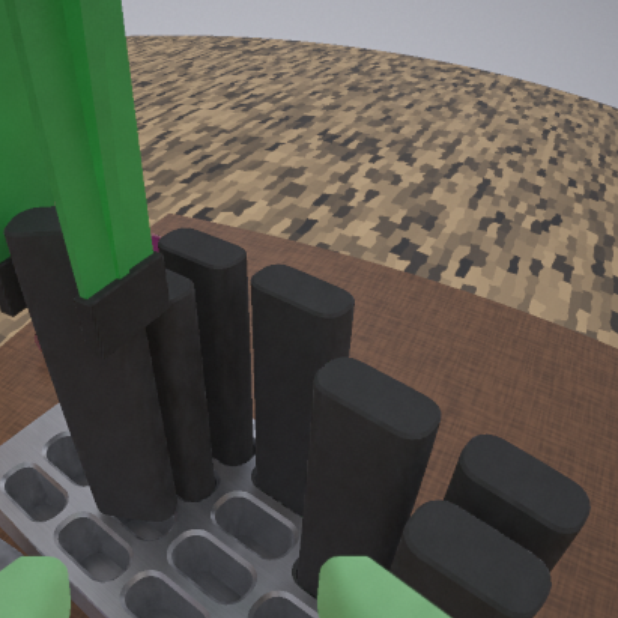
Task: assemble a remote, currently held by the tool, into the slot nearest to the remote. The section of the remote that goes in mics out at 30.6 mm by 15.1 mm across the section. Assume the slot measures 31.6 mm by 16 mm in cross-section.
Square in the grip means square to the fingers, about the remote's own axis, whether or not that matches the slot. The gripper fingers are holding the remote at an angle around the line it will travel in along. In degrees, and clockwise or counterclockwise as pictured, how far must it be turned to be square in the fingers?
26 degrees, clockwise

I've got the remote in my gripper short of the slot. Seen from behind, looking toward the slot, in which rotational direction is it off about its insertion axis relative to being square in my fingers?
Counter-clockwise

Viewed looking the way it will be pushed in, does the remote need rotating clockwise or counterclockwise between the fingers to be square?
clockwise

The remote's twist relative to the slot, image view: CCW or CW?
CCW

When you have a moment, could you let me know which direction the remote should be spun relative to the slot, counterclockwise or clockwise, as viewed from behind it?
Clockwise

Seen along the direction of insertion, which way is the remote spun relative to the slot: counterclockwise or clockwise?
It's spun counterclockwise.
